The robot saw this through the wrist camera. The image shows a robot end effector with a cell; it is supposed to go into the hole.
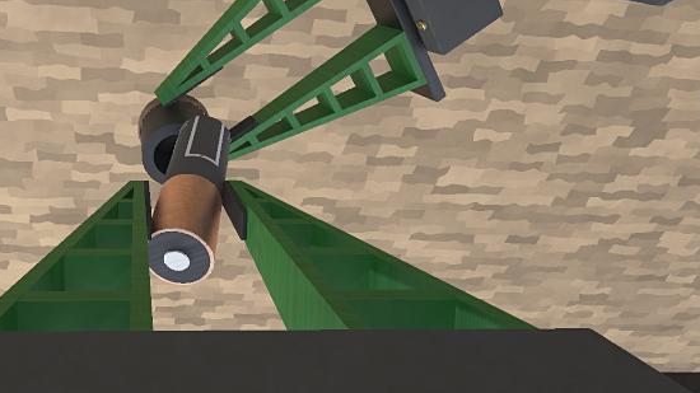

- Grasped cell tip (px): (204,138)
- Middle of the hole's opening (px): (178,156)
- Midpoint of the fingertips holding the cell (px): (185,192)
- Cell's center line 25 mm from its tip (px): (197,171)
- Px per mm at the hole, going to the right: 2.3
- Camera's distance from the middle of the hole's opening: 21.8 cm
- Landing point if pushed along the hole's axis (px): (202,130)
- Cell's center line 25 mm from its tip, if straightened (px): (213,171)
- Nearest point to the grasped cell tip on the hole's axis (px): (180,164)

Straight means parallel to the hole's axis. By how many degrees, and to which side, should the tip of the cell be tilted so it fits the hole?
13° to the left

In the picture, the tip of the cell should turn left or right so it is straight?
left

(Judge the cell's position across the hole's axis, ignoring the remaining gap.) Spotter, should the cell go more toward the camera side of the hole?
No
